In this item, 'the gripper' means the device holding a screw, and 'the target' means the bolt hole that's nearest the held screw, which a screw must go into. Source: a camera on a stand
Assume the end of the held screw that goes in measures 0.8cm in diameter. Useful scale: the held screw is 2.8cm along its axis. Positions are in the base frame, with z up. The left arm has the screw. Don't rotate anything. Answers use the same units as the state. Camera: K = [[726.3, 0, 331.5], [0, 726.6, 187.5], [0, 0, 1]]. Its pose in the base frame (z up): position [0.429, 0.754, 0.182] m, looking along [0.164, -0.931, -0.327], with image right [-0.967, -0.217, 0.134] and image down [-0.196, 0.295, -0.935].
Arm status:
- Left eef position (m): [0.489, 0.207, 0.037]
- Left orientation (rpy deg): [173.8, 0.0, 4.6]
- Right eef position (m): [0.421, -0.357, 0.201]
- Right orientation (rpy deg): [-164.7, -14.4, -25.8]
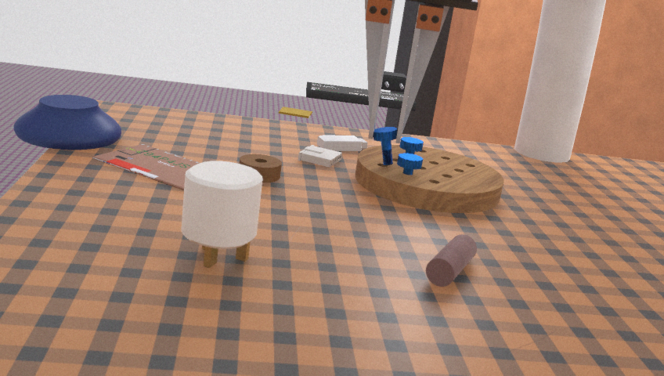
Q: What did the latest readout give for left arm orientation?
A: [173.8, 0.0, 4.6]
